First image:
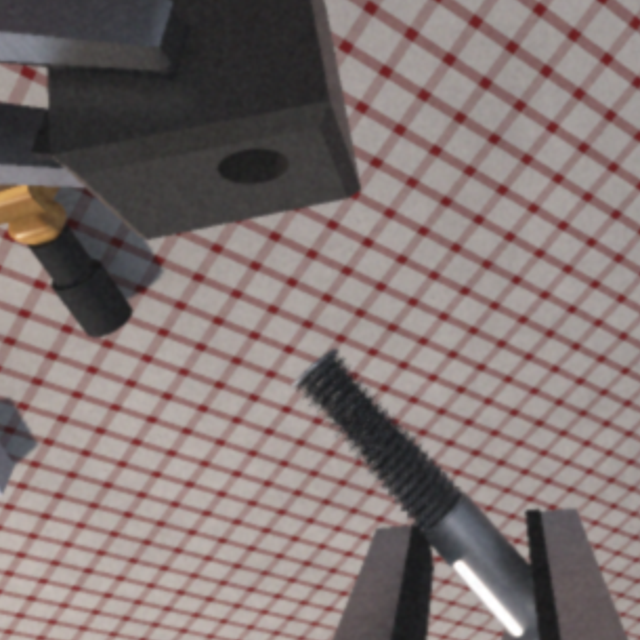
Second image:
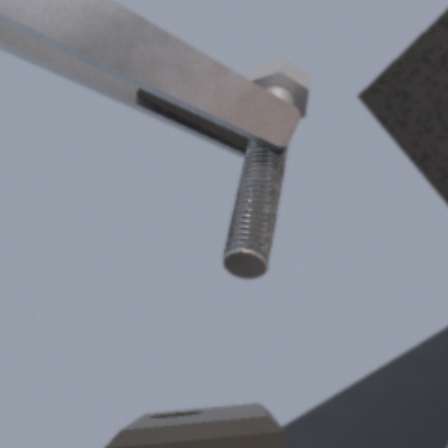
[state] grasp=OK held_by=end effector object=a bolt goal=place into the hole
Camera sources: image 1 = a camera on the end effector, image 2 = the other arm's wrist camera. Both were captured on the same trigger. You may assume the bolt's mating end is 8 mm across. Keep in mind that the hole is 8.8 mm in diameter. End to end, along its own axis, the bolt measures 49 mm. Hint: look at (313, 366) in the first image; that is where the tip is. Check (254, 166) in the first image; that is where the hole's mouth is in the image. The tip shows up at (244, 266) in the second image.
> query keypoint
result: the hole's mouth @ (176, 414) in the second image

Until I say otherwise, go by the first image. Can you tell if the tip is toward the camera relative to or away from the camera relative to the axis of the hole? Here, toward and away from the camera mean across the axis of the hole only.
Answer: Away

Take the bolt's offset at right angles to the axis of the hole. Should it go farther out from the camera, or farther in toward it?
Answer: Farther in toward the camera, 13 mm.

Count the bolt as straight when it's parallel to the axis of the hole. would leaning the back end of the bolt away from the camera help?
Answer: no

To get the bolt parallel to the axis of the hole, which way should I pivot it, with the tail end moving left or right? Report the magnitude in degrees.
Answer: 32° left

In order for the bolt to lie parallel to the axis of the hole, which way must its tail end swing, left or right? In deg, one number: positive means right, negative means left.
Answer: -32

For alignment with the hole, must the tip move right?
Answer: No
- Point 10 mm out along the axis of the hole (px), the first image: (264, 238)
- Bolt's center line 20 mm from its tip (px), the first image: (413, 479)
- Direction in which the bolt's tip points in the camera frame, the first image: [-0.67, -0.74, 0.01]
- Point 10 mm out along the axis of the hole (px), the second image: (171, 352)
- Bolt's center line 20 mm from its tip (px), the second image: (261, 181)
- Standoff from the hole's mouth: 23 mm
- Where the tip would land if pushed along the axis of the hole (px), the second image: (257, 406)
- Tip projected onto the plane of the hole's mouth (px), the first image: (288, 209)

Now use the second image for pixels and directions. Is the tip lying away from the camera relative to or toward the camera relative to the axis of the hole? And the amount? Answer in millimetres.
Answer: 1 mm away
